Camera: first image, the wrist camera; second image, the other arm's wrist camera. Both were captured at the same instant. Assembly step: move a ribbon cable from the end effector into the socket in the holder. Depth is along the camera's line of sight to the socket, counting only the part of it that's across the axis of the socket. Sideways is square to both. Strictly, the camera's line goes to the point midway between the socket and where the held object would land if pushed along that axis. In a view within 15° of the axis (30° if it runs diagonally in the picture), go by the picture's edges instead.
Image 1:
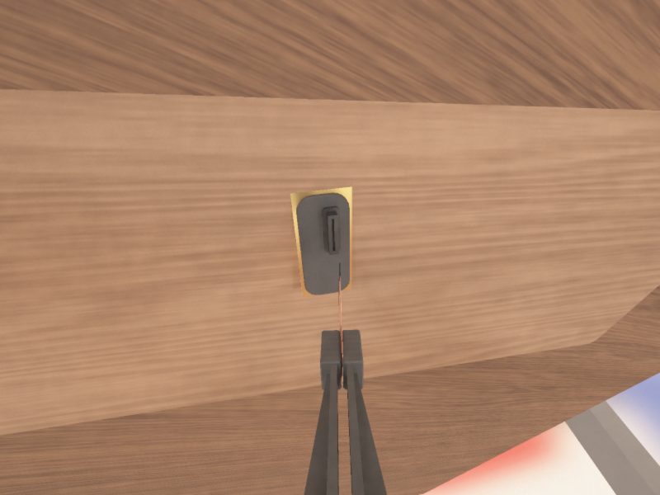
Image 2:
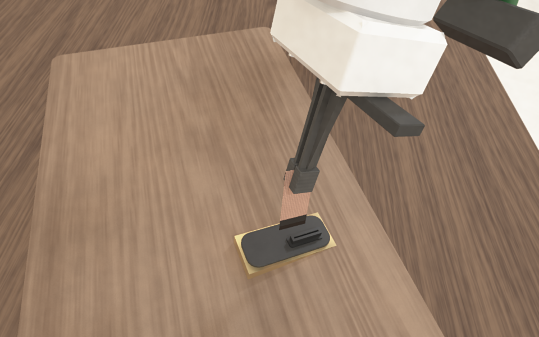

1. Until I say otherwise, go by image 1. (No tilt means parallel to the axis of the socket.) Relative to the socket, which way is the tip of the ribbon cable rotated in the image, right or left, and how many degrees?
Right, 10 degrees
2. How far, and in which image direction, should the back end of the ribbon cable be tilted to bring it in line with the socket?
10° to the right
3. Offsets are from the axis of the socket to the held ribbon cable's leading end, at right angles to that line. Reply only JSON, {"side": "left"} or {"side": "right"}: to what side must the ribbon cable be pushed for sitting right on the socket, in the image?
{"side": "right"}
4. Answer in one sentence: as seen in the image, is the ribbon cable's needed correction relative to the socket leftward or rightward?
Its needed correction is rightward.
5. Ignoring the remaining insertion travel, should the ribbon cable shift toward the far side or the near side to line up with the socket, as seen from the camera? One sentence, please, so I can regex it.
It should shift toward the near side.
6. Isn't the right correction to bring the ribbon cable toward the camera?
Yes
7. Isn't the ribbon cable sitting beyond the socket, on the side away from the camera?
Yes
